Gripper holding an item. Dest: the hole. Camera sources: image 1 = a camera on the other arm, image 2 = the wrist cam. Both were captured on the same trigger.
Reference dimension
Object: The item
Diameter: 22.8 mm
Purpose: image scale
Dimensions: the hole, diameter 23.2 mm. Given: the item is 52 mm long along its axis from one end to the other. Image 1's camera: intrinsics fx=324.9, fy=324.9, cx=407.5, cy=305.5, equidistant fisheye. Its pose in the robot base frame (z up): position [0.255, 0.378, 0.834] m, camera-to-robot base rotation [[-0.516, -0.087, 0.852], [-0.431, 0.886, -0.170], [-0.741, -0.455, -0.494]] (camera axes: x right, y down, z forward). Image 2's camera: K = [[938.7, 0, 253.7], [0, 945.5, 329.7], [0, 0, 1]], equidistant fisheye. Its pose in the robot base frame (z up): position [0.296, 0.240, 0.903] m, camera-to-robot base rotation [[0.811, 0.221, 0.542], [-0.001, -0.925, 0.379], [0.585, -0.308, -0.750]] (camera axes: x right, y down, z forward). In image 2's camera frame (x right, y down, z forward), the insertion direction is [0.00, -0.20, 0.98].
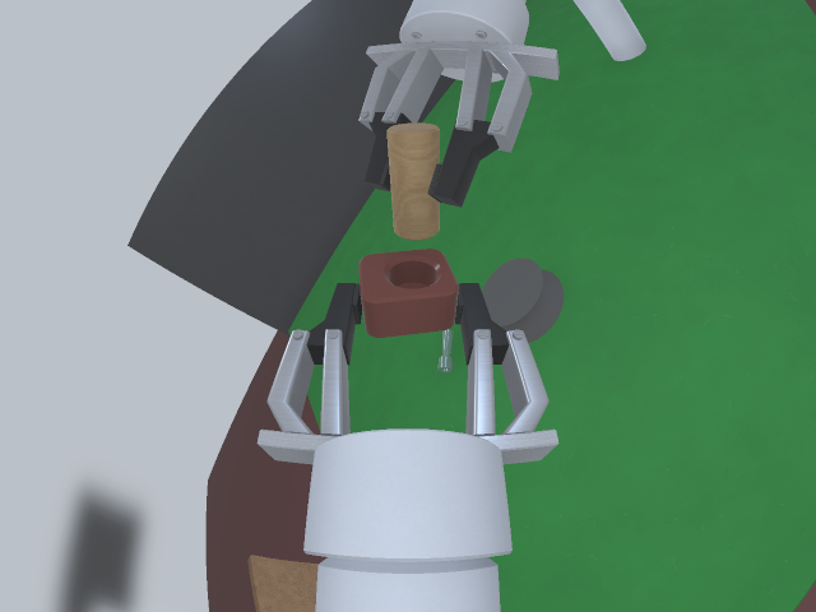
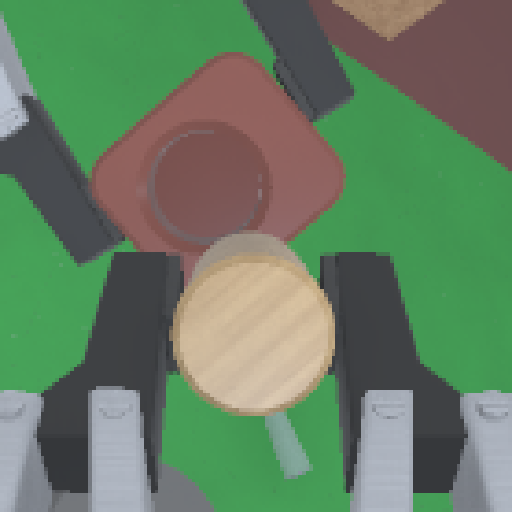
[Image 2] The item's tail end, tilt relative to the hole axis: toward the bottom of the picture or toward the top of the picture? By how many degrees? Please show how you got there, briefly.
Leading end at (249, 291)
50 mm back along its center line: (253, 335)
If it were straight, that would be at (248, 347)
The difference has a component of 12.1 px toward the top of the picture
At about 7.04 px/mm, that's 12.1 / 7.04 = 1.7 mm
Its tail end leans asin(1.7 / 50) = 2° that way, so its leading end points toward the bottom of the picture
=> 2° up
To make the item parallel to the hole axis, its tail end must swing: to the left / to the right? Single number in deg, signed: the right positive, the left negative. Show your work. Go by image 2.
Leading end at (249, 291)
50 mm back along its center line: (253, 335)
If it were straight, that would be at (248, 347)
The difference has a component of 4.7 px to the right
At about 7.15 px/mm, that's 4.7 / 7.15 = 0.7 mm
Its tail end leans asin(0.7 / 50) = 1° that way, so its leading end points to the left
=> -1
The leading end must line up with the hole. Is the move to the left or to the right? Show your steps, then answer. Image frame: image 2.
Leading end at (249, 291), hole at (203, 187)
Gap along the axis ≈ 10.1 mm
Pushed straight in, it lands at (249, 283)
Its miss has a component of 45.6 px to the right
Scale that way ≈ 4.96 px/mm
Offset = 45.6 / 4.96 = 9.2 mm
=> left
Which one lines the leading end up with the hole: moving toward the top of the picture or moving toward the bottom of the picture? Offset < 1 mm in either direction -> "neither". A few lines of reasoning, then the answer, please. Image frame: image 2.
Leading end at (249, 291), hole at (203, 187)
Gap along the axis ≈ 10.1 mm
Pushed straight in, it lands at (249, 283)
Its miss has a component of 95.9 px toward the bottom of the picture
Scale that way ≈ 4.97 px/mm
Offset = 95.9 / 4.97 = 19.3 mm
=> up
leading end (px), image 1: (416, 230)
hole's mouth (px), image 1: (412, 270)
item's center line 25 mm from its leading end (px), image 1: (415, 183)
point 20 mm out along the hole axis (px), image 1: (412, 232)
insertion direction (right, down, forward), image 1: [0.01, 0.76, 0.65]
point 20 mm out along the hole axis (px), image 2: (198, 193)
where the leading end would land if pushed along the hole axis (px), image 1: (416, 247)
